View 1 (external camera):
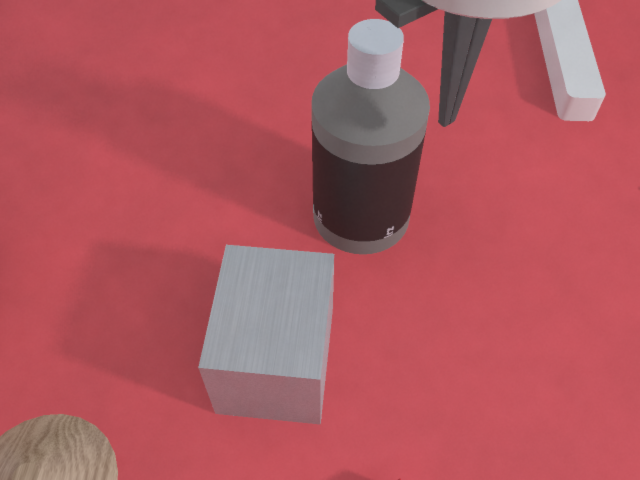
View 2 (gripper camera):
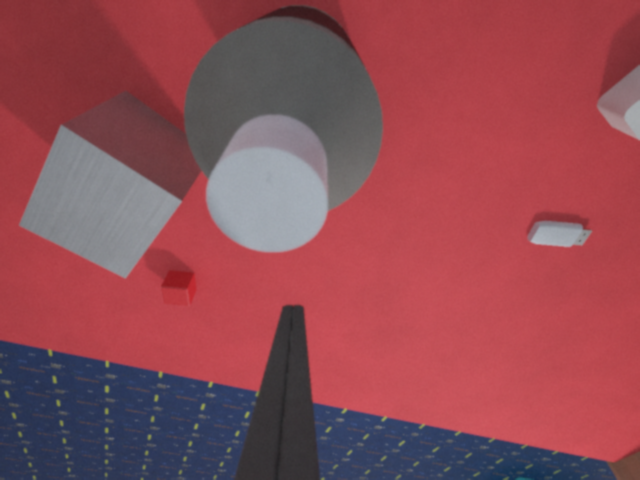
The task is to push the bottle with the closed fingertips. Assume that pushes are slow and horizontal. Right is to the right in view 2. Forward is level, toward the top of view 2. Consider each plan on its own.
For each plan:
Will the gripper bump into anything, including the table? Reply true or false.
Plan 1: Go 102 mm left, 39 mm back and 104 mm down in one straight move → true
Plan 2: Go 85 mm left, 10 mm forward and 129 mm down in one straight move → true
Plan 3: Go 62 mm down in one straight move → false
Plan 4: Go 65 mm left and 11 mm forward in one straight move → false
